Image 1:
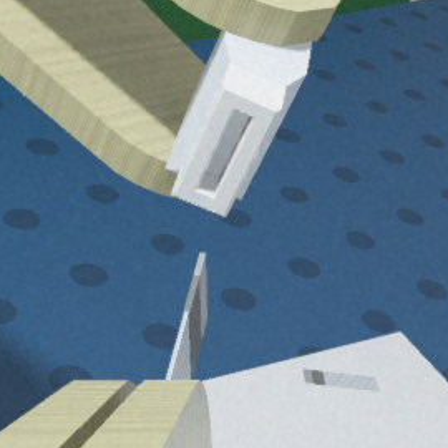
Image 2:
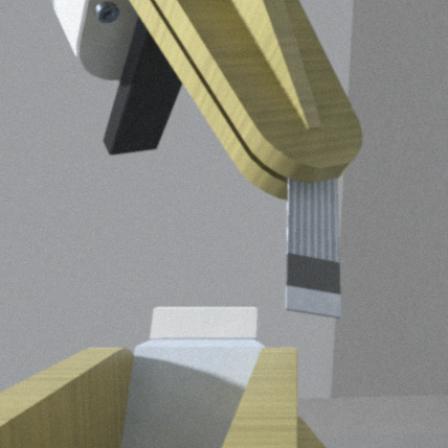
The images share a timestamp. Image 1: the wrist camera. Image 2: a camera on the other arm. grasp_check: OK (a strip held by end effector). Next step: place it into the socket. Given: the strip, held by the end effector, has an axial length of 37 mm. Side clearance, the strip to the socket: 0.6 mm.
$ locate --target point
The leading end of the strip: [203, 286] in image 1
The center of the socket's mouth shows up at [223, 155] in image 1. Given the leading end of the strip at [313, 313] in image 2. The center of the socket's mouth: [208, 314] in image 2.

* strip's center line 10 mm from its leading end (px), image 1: [187, 345]
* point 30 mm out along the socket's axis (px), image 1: [168, 349]
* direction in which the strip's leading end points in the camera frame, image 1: [0.06, -0.58, 0.81]
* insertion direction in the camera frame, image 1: [0.06, -0.58, 0.81]
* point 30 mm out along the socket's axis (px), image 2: [222, 155]
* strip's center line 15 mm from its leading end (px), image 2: [313, 232]
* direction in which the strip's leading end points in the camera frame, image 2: [0.00, 0.88, -0.48]
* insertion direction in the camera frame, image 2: [0.00, 0.88, -0.48]
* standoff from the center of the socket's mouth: 1.9 mm
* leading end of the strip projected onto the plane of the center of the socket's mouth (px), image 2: [313, 324]
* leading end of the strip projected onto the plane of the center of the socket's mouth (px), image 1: [206, 275]

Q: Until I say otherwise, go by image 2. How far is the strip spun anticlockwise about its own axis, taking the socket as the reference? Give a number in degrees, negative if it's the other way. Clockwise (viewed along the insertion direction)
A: 22

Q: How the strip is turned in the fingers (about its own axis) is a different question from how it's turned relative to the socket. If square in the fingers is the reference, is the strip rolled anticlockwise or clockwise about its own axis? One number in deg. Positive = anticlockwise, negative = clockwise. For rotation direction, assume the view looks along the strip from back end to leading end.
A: -3

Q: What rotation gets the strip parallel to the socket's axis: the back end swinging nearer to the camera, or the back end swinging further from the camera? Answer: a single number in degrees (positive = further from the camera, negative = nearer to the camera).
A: 0

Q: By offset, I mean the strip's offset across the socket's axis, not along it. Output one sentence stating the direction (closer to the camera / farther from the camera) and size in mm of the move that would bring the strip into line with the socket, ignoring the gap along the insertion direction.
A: Move it 2.9 mm closer to the camera.

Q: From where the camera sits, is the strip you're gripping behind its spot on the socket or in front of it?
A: Behind
